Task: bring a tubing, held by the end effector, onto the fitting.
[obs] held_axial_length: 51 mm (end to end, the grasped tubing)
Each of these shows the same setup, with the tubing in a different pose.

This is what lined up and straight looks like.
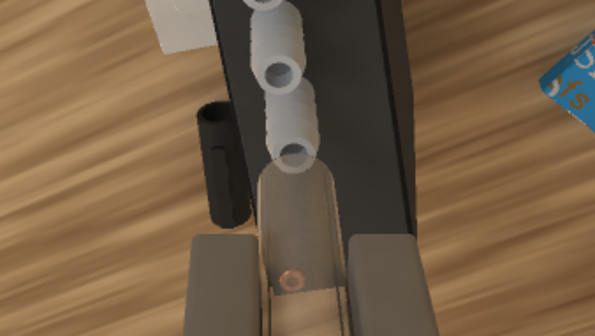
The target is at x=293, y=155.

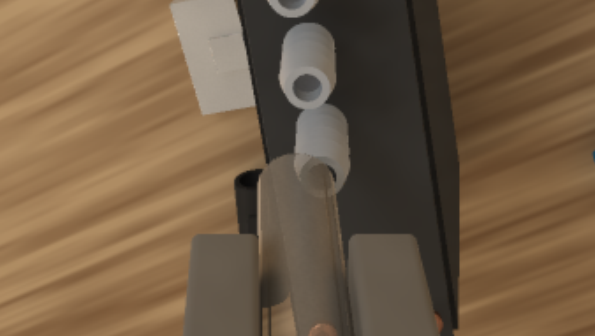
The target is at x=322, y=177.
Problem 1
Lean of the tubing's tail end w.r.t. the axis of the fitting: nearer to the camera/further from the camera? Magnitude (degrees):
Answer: 8° further
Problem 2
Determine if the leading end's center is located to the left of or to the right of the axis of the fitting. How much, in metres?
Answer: 0.0051 m left
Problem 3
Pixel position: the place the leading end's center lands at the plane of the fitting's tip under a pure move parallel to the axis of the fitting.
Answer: x=296, y=177

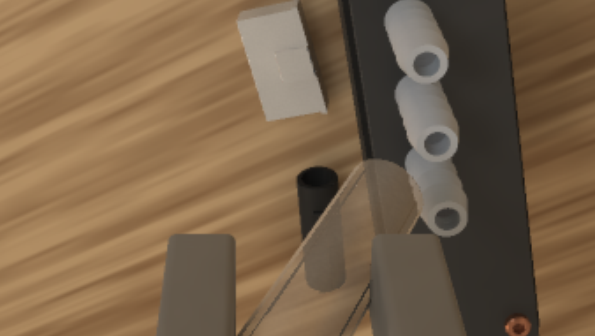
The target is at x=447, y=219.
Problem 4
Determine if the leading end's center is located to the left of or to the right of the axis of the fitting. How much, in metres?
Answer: 0.0106 m left
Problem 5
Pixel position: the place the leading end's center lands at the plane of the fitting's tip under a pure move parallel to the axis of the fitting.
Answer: x=372, y=135

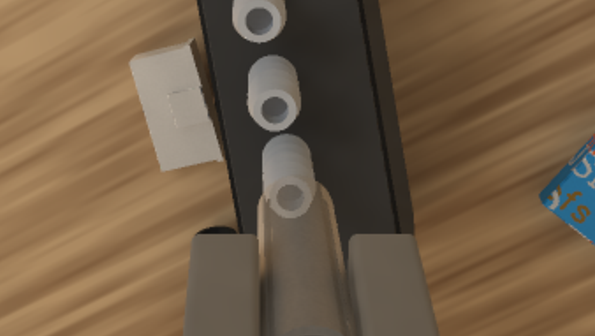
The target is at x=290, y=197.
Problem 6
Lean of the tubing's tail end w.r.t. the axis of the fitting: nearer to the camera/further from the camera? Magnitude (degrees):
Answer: 3° further
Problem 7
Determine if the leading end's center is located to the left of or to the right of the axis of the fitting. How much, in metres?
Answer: 0.0008 m right
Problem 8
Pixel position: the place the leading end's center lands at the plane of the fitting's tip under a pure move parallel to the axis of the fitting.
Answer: x=293, y=189

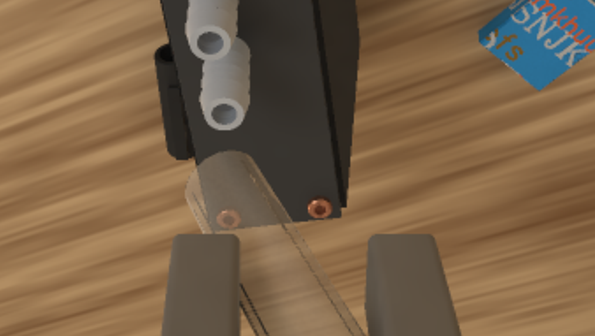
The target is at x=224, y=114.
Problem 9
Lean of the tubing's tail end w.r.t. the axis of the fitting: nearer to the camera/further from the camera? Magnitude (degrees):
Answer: 2° nearer
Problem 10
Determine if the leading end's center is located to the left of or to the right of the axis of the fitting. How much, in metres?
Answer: 0.0001 m right
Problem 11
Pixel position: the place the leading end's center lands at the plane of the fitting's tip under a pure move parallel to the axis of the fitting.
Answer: x=225, y=94

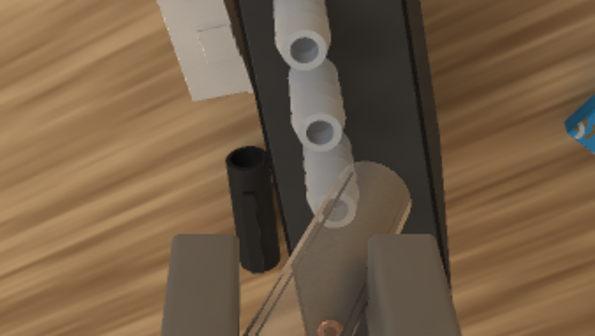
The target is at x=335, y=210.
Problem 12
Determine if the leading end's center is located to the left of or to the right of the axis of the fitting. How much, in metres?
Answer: 0.0083 m right
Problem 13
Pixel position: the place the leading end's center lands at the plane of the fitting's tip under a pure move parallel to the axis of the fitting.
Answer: x=366, y=158
